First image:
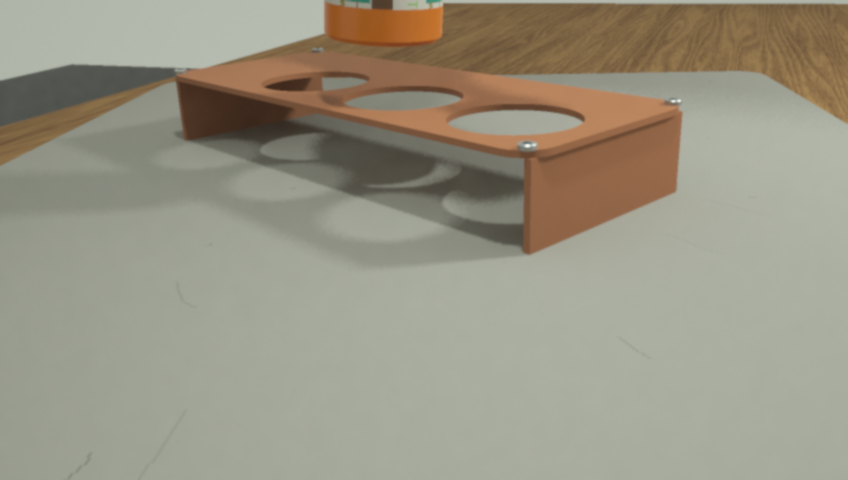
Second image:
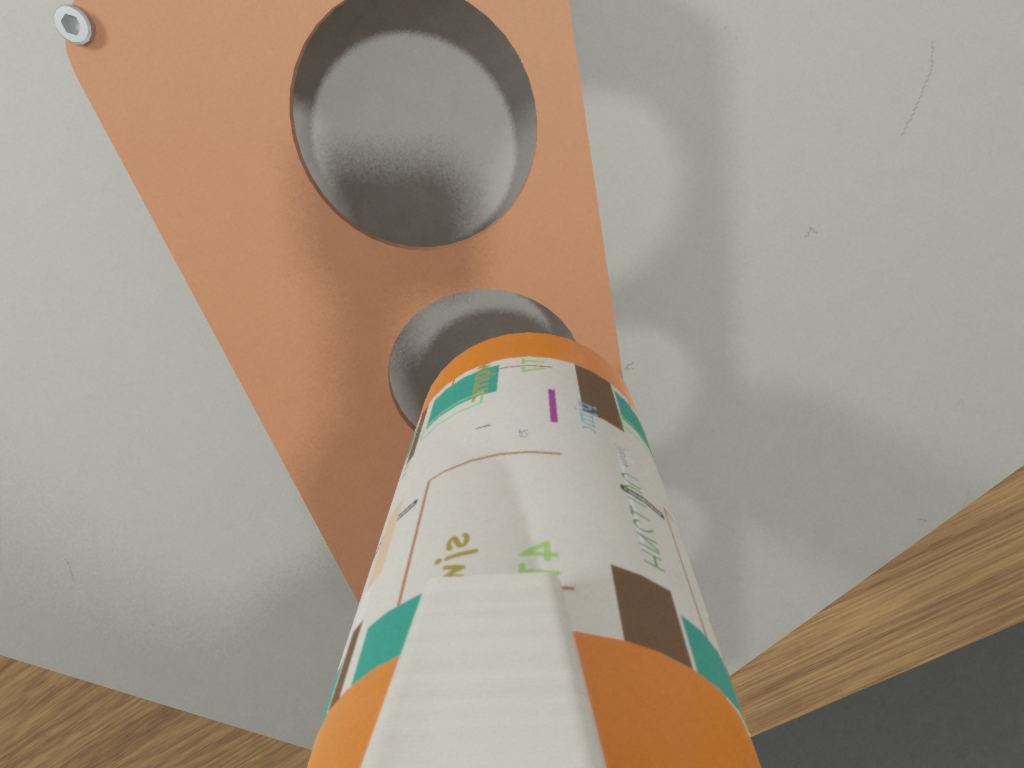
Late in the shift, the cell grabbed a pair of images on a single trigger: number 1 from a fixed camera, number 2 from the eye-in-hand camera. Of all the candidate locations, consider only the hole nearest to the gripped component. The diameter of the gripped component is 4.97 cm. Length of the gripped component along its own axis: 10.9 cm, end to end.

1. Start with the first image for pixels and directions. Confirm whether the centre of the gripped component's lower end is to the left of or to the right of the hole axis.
Left

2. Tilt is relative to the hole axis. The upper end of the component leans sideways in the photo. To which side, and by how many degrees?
Right, 4.3°

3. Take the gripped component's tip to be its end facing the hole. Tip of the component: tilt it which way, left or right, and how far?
4.3° to the right

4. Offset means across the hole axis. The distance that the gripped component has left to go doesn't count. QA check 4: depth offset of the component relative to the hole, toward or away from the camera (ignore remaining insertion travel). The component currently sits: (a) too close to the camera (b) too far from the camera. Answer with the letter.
a

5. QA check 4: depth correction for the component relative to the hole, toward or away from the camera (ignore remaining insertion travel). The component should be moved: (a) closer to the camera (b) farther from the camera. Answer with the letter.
b

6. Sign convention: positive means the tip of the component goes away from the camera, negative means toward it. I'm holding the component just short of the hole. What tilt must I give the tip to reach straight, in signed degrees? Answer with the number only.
-1.7

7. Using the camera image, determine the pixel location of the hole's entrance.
[403, 97]

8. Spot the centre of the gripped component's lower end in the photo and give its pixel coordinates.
[382, 37]

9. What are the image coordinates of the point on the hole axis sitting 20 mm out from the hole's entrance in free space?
[401, 51]

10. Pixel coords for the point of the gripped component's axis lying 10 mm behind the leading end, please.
[383, 13]

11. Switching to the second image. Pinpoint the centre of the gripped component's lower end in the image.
[528, 428]

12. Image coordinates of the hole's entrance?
[486, 381]

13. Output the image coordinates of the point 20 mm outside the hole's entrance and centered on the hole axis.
[486, 421]

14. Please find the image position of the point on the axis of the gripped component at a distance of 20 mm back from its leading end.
[529, 479]

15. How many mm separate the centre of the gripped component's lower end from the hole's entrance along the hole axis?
27.3 mm

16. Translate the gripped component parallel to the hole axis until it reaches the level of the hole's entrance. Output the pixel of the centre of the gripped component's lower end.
[523, 371]

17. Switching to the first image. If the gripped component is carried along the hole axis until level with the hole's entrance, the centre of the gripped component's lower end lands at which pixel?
[386, 101]
